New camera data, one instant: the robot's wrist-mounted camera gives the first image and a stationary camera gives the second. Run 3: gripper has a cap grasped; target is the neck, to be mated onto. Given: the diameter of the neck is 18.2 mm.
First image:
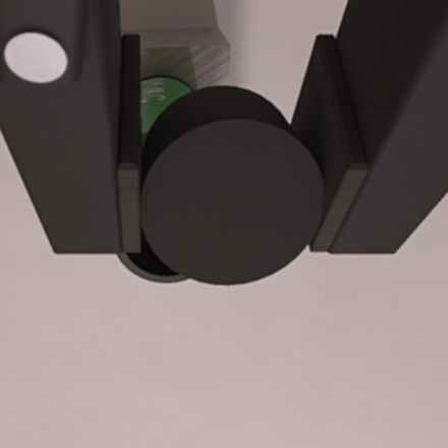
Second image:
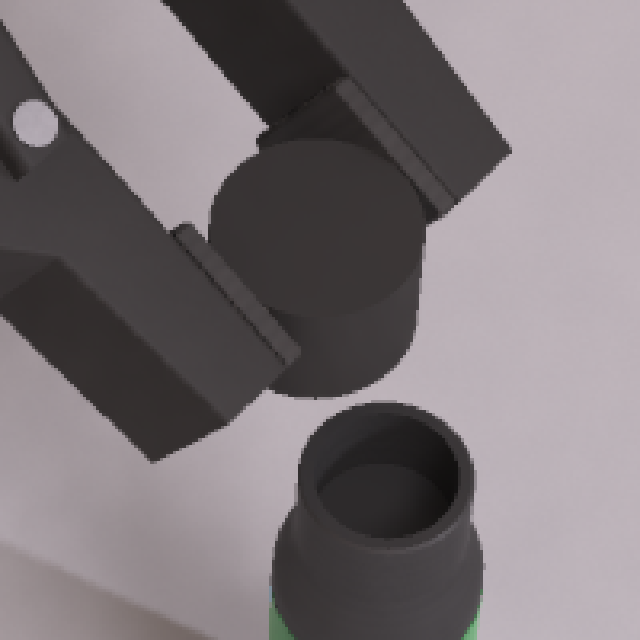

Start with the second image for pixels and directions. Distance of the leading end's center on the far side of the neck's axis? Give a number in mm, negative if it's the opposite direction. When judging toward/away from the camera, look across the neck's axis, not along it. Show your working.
The second image: leading end at (312, 311), neck at (386, 475)
The first image: leading end at (218, 161), neck at (167, 238)
Let g be the gap along the axis, d the offset away from the second image's camera, and s the offset to the right in the second image
s ≈ -8.7 mm
In the second image it looks 16.0 mm out along the axis: 0.52 g + 0.86 d + 0.02 s = 16.0
In the first image it looks -10.4 mm out along the axis: 0.48 g - 0.48 d + 0.73 s = -10.4
Solving: g = 6.5 mm, d = 14.9 mm
=> 14.9
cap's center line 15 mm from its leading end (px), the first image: (231, 207)
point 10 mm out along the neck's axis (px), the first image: (169, 270)
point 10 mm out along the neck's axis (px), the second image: (391, 423)
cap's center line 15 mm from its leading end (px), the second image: (317, 228)
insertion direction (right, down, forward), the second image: [-0.02, 0.52, 0.85]
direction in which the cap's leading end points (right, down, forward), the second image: [-0.02, 0.52, 0.85]
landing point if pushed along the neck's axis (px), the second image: (311, 347)
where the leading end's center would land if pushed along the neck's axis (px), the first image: (213, 145)
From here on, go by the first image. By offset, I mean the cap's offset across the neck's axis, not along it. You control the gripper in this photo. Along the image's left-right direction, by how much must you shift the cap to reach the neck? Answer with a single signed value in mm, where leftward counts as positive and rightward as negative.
+9.3 mm
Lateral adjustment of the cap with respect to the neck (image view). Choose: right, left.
Left
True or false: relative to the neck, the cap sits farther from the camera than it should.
False
